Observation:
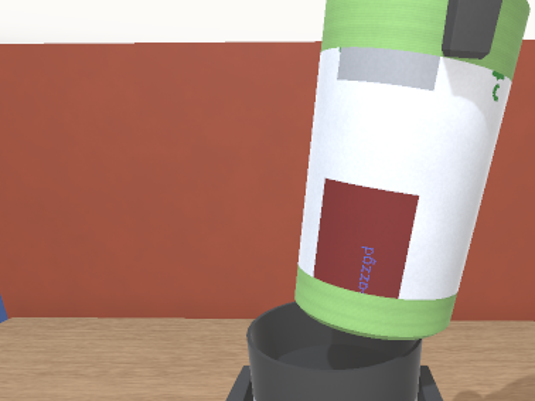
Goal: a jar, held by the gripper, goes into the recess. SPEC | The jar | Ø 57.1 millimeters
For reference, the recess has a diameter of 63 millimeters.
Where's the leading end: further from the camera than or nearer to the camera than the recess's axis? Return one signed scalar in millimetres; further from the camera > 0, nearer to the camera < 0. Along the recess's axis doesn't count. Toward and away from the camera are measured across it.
-1.1
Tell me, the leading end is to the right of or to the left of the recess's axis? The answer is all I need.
Right
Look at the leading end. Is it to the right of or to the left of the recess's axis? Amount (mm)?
Right, 13.6 mm
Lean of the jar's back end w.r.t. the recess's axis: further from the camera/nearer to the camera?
Further
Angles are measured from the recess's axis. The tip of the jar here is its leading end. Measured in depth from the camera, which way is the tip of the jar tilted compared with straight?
Toward the camera
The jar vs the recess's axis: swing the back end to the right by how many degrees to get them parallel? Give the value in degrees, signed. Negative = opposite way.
-8.3
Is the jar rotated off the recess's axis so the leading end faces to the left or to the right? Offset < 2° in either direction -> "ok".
Left
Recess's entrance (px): (334, 328)
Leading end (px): (371, 310)
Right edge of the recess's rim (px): (417, 328)
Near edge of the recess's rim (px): (331, 369)
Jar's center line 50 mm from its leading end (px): (397, 165)
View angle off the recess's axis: 65.0°
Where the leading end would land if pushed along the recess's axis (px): (370, 329)
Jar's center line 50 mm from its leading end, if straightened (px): (375, 164)
